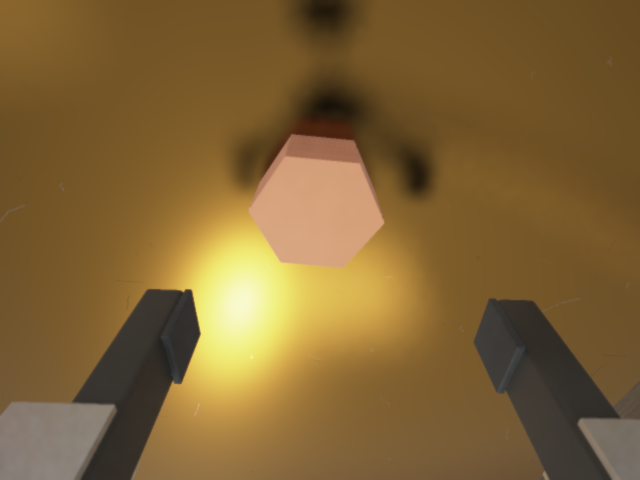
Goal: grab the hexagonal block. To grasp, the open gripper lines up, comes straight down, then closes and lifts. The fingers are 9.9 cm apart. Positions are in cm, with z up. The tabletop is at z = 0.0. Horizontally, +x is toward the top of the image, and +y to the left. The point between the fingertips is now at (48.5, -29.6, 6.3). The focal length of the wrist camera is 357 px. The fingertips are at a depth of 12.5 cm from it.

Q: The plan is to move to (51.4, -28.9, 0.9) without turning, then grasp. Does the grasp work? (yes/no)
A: yes
